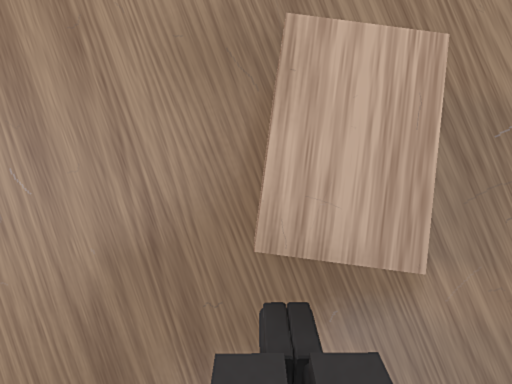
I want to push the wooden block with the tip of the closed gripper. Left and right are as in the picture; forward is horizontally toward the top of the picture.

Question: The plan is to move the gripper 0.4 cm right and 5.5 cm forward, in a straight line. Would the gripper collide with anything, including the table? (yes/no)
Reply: yes

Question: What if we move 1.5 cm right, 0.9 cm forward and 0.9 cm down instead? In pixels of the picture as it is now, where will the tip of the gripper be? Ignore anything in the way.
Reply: (323, 290)

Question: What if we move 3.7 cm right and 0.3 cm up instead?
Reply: (401, 327)
